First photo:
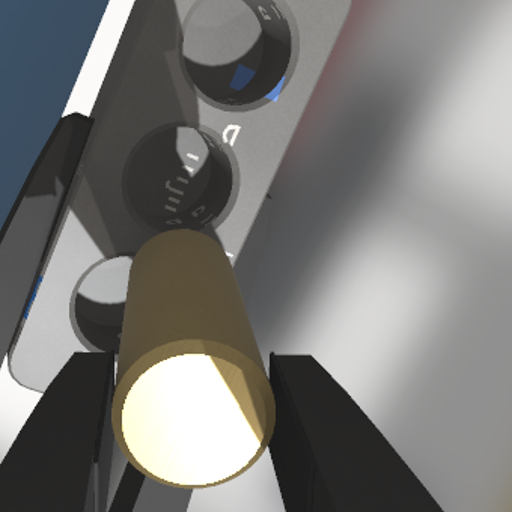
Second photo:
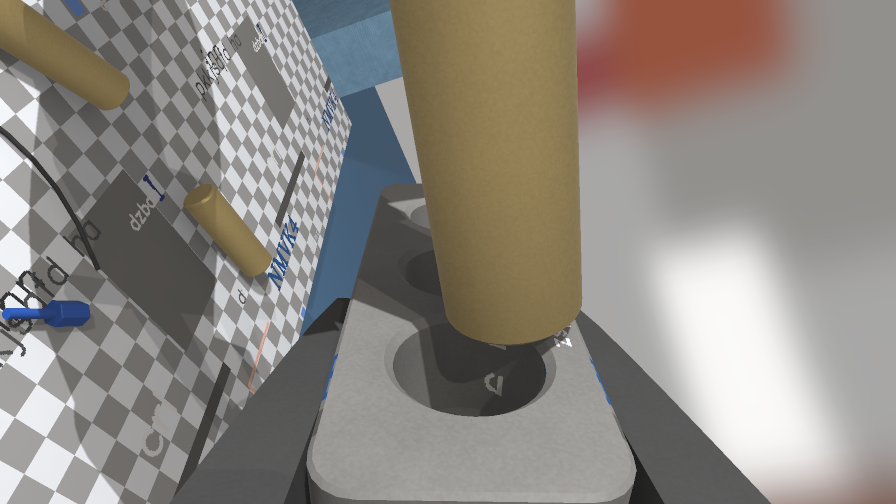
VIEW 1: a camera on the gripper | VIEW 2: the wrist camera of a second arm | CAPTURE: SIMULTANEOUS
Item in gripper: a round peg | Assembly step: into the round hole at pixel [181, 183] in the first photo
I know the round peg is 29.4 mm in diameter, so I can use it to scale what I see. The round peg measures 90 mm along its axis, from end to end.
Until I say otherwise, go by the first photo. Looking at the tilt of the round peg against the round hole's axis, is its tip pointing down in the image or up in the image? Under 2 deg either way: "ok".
ok

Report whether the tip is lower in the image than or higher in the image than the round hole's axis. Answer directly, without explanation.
Lower

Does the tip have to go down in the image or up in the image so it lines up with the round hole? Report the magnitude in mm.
Up, 27 mm

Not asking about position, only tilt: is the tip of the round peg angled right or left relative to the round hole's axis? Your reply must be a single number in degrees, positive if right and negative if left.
+11
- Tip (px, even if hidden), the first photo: [180, 278]
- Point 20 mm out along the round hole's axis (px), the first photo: [198, 196]
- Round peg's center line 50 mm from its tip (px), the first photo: [186, 340]
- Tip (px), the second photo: [512, 307]
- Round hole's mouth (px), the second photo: [461, 266]
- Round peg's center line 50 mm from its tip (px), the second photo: [488, 72]
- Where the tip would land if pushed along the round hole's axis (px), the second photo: [511, 318]
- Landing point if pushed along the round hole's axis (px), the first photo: [179, 275]

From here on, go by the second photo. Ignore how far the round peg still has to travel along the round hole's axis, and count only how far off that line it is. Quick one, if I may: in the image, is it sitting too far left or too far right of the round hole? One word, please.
right

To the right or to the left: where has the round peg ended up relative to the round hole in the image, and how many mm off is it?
To the right, 13 mm

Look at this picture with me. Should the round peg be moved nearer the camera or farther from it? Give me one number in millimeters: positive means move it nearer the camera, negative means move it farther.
-23 mm
